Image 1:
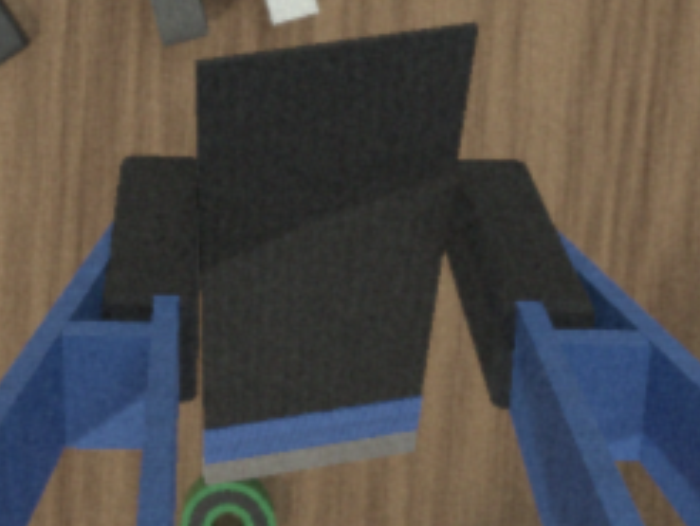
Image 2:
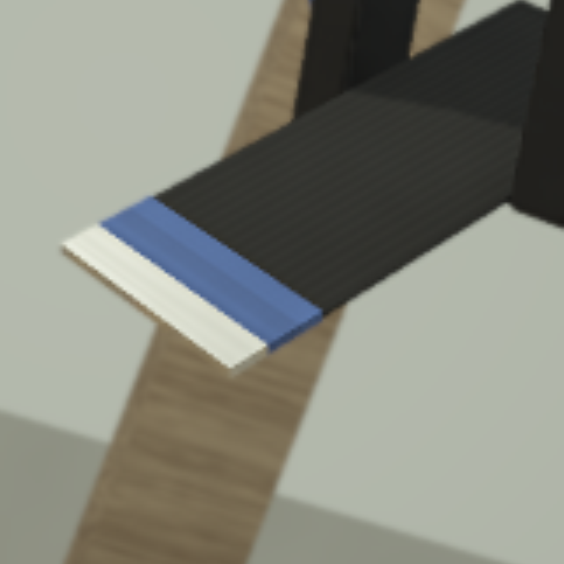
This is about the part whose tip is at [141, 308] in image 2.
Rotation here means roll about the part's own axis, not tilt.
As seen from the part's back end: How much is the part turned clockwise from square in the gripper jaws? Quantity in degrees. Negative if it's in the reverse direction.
-11
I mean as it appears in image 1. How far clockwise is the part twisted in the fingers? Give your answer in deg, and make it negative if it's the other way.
-11
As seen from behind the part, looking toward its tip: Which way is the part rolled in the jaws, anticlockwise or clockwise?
anticlockwise
